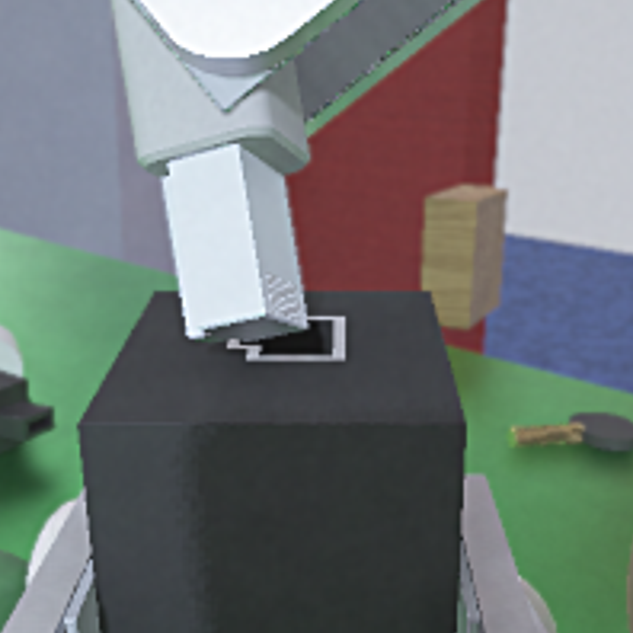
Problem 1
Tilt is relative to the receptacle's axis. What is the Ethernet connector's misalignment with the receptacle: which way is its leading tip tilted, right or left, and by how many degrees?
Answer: Right, 8 degrees
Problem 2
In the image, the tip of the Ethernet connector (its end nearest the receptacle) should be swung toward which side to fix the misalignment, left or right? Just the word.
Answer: left
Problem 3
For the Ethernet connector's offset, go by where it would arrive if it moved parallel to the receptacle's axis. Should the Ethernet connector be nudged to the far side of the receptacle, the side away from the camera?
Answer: Yes
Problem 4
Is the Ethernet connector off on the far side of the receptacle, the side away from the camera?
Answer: No
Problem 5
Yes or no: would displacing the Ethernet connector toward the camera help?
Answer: No
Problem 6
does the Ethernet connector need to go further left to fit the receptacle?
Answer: no
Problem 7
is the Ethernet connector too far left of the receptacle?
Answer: yes
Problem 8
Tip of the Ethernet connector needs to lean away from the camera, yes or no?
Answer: Yes
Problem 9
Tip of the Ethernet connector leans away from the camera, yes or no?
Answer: No
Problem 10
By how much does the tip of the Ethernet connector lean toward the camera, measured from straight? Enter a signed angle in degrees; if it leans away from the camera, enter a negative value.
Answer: 26°
